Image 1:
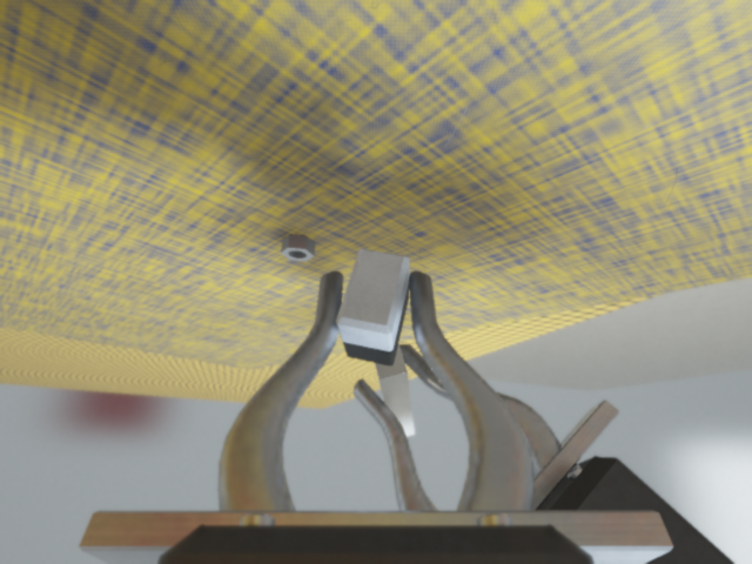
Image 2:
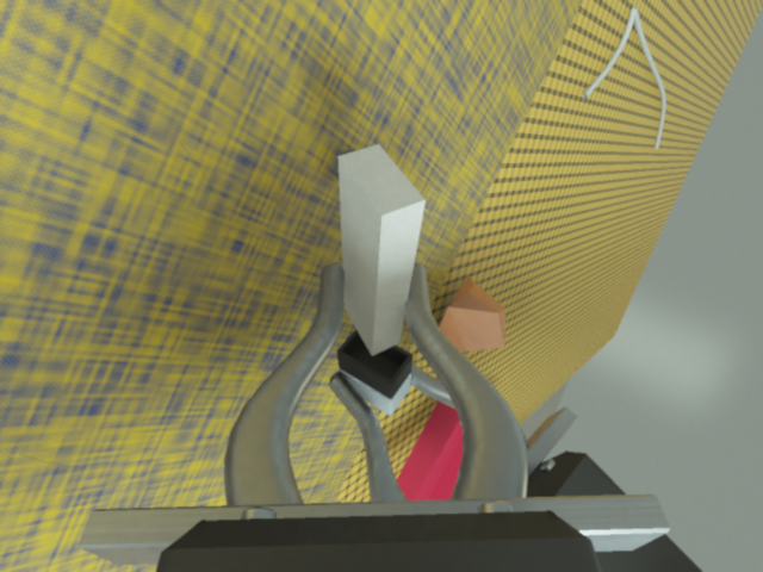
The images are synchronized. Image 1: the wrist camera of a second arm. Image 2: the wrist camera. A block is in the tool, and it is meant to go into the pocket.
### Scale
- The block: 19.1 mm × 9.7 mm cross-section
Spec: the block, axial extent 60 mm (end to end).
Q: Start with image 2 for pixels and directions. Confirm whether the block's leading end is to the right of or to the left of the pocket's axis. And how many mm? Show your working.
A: Tip at [371, 325], pocket at [374, 353]
Gap along the axis ≈ 18.8 mm
Pushed straight in, it lands at [372, 357]
Its miss has a component of 2.5 px left
Scale that way ≈ 2.85 px/mm
Offset = 2.5 / 2.85 = 0.9 mm
So: left, 0.9 mm
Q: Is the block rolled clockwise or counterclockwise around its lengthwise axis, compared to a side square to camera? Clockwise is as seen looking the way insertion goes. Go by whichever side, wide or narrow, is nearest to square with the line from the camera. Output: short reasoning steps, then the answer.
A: Across its tip, its midline runs from [357, 331] to [384, 319]
Square to the camera, that would run from [356, 324] to [386, 326]
So it's rolled about 31° counterclockwise
So: counterclockwise
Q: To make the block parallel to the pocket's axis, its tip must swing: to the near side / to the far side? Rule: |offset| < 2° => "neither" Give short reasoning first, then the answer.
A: Tip at [371, 325]
50 mm back along its center line: [378, 212]
If it were straight, that would be at [368, 193]
The difference has a component of 17.9 px to the near side
At about 2.68 px/mm, that's 17.9 / 2.68 = 6.7 mm
Its back end leans asin(6.7 / 50) = 8° that way, so its tip points to the far side
So: near side
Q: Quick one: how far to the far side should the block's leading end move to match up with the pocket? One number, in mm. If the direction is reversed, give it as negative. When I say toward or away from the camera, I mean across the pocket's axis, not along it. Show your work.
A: Image 2: tip at [371, 325], pocket at [374, 353]
Image 1: tip at [386, 351], pocket at [378, 325]
Let g be the gap along the axis, d the offset away from image 2's camera, and s the offset to the right in image 2
s ≈ -0.9 mm
In image 2 it looks 9.0 mm out along the axis: 0.55 g + 0.83 d = 9.0
In image 1 it looks 8.9 mm out along the axis: 0.43 g - 0.74 d + 0.52 s = 8.9
Solving: g = 18.9 mm, d = -1.7 mm
So: 1.7
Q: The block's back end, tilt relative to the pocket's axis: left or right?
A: right
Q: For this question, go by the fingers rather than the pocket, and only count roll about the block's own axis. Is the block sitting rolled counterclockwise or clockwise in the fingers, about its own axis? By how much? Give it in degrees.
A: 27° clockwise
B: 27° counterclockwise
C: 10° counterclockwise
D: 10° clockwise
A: B
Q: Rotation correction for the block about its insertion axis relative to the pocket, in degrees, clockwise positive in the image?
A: -27
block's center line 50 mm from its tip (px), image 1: [396, 407]
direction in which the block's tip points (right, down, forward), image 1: [-0.11, -0.62, -0.77]
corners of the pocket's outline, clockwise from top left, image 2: [360, 329], [408, 356], [390, 380], [341, 351]
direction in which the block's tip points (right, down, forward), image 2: [-0.05, 0.57, 0.82]
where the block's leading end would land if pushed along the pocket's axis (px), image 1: [384, 327]
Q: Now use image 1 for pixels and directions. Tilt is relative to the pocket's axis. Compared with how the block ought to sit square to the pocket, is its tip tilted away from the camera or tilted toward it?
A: Away from the camera
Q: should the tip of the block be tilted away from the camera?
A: no
